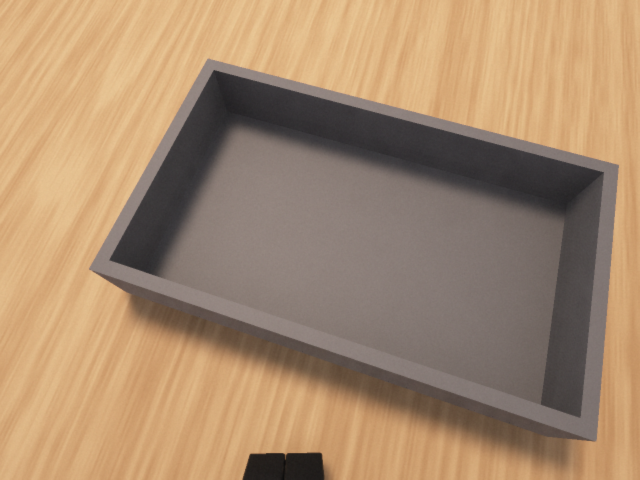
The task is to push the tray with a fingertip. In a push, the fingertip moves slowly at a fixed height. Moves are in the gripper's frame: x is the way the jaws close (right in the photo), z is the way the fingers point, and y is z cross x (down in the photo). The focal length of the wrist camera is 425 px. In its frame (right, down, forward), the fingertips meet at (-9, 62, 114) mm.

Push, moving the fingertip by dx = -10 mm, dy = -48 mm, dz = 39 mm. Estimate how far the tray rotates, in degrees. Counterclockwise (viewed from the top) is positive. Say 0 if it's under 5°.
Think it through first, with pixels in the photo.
The push goes from (286, 470) to (259, 254).
In the photo, it goes mostly up.
The center of mass is at (361, 236). Projected to the push's height, it's at (360, 240).
The push's line passes left of the center of mass.
Pushing up, left of the center of mass, turns it clockwise.
Answer: -22
